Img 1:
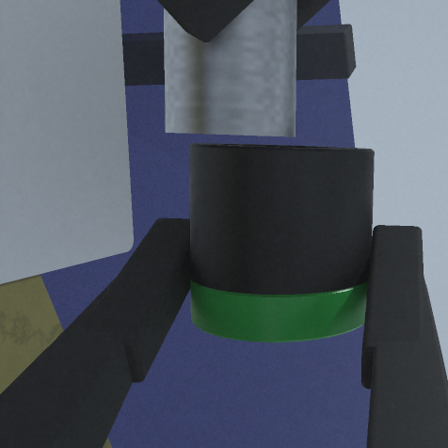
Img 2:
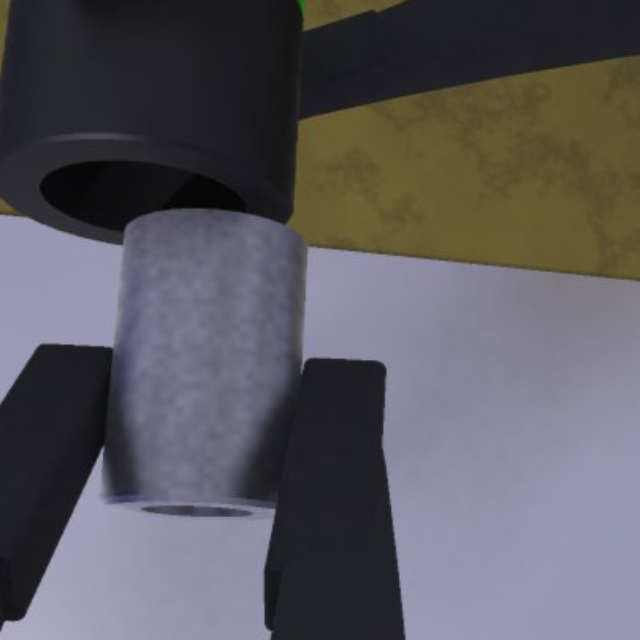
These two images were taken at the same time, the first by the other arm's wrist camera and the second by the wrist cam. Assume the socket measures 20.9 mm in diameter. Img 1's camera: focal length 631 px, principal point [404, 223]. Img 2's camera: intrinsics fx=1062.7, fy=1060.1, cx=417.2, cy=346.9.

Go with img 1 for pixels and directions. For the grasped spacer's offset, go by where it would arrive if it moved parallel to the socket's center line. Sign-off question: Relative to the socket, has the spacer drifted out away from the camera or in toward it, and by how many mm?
In toward the camera, 4.9 mm

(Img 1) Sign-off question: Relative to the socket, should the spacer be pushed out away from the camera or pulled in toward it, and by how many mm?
Out away from the camera, 4.9 mm
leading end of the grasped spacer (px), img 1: [232, 134]
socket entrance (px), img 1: [284, 146]
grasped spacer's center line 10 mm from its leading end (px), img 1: [232, 70]
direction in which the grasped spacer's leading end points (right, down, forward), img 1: [-0.03, 0.99, 0.13]
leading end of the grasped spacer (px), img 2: [217, 242]
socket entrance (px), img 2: [145, 202]
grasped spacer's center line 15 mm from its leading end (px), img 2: [207, 374]
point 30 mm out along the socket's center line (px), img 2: [118, 490]
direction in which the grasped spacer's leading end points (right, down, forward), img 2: [0.02, -0.97, 0.25]
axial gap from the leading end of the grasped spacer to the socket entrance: 1.6 mm
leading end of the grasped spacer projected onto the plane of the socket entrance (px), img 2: [218, 228]
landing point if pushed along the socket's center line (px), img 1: [232, 145]
